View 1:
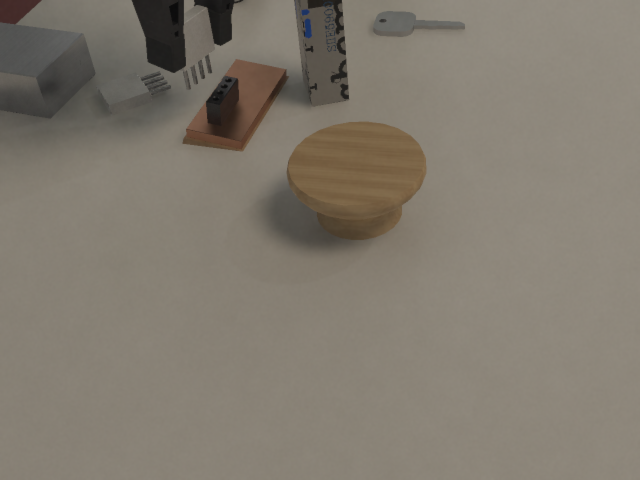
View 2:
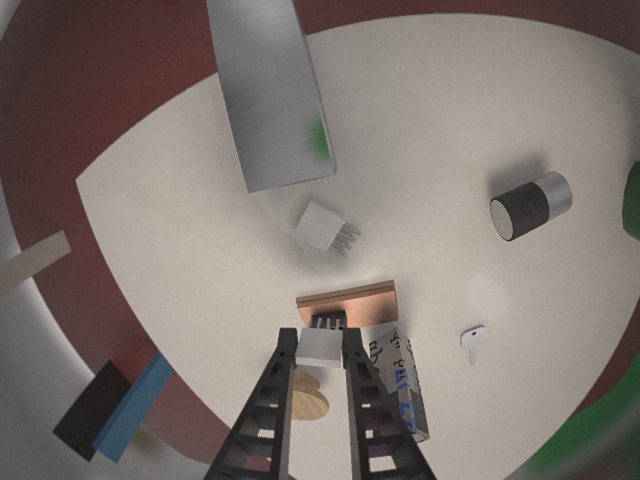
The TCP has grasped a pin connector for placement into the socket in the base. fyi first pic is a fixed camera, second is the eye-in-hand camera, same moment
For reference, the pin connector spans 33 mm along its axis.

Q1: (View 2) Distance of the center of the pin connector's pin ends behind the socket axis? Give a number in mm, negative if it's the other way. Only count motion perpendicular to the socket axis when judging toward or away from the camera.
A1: -11

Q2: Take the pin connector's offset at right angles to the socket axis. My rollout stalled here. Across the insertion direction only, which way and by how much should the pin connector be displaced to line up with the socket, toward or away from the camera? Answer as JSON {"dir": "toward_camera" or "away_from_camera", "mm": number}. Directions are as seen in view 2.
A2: {"dir": "away_from_camera", "mm": 11}

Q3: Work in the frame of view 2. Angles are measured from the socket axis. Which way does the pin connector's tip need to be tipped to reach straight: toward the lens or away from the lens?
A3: Toward the lens, by 6°.

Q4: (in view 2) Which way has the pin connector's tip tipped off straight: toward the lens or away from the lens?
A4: Away from the lens, by 6°.

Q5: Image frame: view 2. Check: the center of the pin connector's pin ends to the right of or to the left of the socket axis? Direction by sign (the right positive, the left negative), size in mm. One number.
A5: -3

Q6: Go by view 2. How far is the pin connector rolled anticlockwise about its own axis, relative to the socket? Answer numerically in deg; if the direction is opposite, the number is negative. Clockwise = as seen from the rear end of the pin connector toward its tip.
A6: -16

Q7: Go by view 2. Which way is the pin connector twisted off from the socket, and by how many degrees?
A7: Clockwise, 16°

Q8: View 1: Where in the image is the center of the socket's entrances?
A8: (222, 89)

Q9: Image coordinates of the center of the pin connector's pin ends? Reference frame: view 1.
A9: (199, 80)

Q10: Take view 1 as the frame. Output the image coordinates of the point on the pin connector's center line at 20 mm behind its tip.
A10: (191, 42)

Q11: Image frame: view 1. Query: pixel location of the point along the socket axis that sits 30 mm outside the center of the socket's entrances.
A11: (218, 31)

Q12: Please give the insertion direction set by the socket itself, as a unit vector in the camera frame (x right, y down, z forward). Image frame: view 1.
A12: [-0.02, 0.71, 0.70]

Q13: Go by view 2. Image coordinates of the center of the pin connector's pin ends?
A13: (324, 319)

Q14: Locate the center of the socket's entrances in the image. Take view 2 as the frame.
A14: (328, 330)

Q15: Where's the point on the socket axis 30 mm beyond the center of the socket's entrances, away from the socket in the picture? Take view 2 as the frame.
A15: (325, 372)

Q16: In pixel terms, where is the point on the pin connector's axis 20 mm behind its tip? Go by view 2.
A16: (320, 344)

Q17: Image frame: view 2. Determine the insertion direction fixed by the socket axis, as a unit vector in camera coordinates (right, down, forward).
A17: [0.08, -0.47, 0.88]

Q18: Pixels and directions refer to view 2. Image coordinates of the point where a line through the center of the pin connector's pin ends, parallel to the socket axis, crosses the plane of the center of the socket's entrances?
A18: (324, 317)

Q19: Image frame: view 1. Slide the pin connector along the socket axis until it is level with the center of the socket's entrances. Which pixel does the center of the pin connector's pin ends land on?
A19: (199, 83)
